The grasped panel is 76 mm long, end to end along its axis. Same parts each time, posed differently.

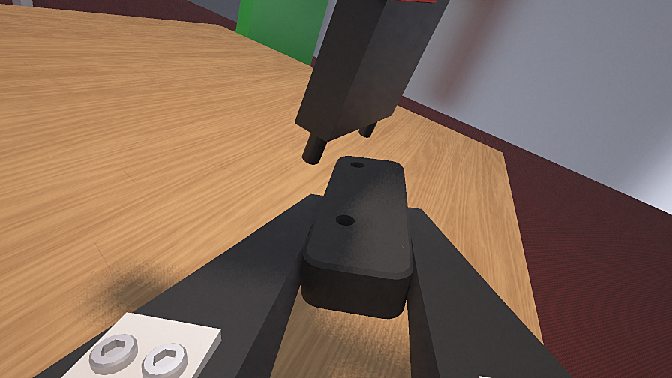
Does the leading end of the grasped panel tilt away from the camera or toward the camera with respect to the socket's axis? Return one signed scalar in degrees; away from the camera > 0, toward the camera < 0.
2
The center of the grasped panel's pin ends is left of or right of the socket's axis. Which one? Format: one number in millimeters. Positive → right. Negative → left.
-6
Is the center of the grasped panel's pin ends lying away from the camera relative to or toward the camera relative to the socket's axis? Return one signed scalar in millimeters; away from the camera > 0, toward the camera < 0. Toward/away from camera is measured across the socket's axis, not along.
0
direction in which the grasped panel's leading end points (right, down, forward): [-0.37, 0.80, 0.48]

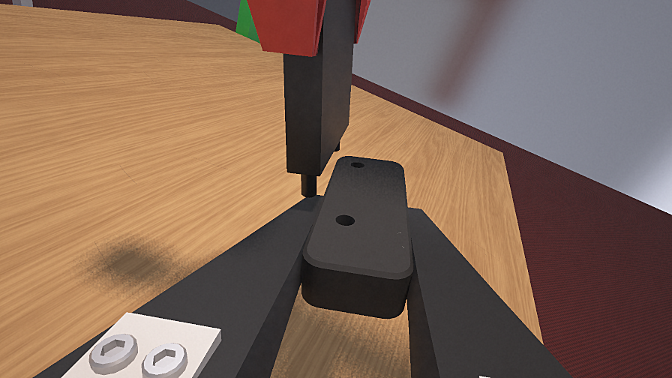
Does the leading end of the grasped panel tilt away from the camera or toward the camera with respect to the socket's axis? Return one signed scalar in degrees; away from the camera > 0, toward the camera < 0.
0
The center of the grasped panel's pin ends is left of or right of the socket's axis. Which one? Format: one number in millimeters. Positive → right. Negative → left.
-12
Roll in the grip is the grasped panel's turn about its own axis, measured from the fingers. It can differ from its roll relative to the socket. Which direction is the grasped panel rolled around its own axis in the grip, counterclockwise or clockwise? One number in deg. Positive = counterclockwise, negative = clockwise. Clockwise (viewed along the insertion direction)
2
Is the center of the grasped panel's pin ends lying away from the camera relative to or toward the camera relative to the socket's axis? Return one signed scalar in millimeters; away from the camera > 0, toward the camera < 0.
12
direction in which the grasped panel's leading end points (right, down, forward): [-0.04, 0.89, 0.46]

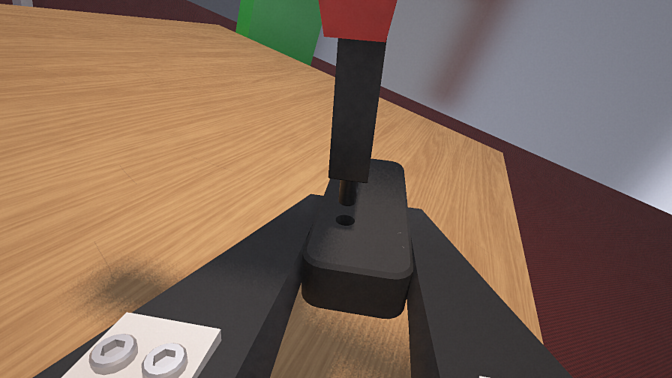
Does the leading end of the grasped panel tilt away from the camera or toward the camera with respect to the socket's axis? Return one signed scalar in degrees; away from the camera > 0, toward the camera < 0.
0
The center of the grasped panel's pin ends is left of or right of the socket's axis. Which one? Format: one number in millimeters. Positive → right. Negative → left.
0
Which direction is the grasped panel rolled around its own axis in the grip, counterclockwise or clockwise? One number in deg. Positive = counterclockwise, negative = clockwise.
0
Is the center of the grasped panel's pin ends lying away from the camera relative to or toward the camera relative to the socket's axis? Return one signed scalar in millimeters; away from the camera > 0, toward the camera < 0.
0
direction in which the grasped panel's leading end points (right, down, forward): [-0.07, 0.88, 0.46]

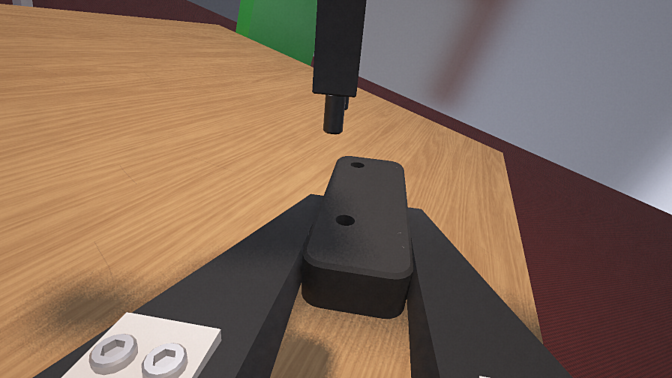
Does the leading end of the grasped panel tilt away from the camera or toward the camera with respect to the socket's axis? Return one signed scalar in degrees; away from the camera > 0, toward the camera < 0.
-6
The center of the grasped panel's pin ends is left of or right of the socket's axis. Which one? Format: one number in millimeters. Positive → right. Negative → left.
-8
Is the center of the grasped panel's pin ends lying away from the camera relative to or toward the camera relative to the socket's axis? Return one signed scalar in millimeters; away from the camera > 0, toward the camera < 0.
0
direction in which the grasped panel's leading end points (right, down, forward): [-0.09, 0.92, 0.37]

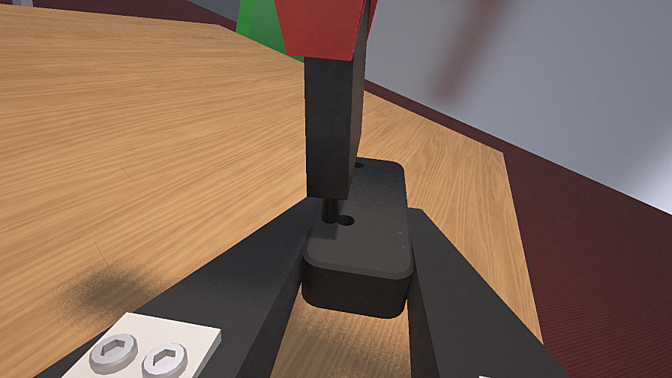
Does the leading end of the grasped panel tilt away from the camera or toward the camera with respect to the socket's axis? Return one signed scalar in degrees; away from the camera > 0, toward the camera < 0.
-1
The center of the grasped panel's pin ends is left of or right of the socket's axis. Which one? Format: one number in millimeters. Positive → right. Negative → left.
-5
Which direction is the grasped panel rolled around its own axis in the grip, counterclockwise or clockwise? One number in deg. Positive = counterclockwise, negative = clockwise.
0
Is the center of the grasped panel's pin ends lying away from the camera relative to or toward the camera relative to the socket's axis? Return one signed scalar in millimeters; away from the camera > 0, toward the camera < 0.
-6
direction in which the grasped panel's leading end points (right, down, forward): [-0.02, 0.89, 0.45]

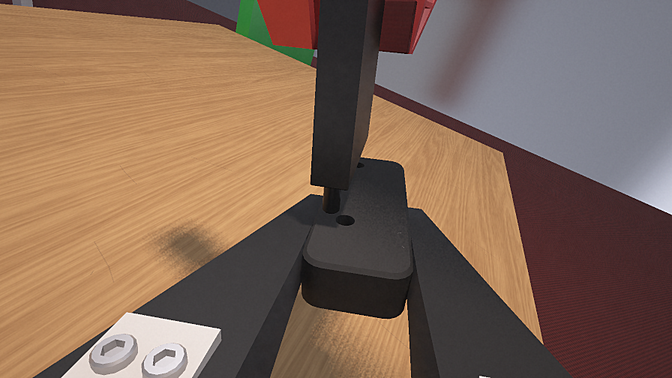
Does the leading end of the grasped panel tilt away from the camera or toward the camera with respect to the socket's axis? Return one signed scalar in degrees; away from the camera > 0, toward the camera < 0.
-3
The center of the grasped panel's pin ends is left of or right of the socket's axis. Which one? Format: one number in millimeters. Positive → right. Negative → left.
-4
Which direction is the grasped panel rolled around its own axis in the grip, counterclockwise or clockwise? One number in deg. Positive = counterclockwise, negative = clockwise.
24
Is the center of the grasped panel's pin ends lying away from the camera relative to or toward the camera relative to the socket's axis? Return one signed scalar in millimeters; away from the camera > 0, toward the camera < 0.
0
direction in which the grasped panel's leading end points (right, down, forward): [-0.08, 0.91, 0.41]

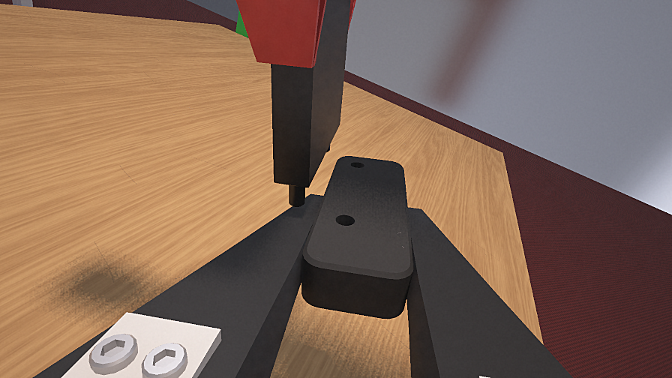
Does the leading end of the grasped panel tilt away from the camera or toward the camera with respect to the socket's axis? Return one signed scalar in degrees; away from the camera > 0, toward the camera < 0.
3
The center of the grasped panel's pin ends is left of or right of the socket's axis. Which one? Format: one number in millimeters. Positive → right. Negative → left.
-16
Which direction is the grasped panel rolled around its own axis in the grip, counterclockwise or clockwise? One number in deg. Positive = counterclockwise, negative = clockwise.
-2
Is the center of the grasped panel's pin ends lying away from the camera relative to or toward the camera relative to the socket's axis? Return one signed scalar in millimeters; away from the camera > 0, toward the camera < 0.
8
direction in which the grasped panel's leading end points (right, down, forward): [-0.08, 0.86, 0.51]

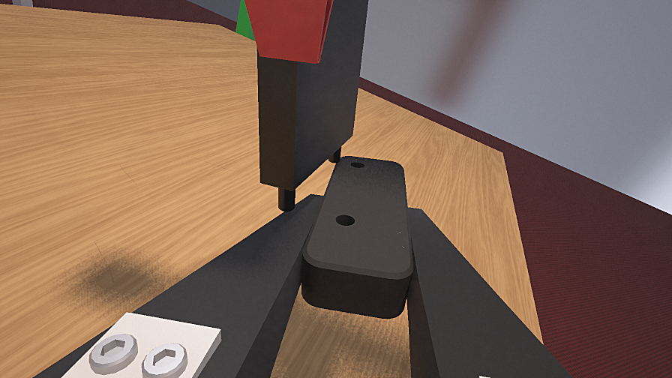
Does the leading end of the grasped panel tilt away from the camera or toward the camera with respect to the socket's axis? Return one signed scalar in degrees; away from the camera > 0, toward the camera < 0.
0
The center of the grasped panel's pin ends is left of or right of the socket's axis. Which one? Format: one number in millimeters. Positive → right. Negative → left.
-15
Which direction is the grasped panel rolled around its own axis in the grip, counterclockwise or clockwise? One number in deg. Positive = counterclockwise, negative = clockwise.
-11
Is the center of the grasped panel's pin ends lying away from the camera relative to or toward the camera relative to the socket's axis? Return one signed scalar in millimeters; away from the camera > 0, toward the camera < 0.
3
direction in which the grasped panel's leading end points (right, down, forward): [-0.09, 0.88, 0.46]
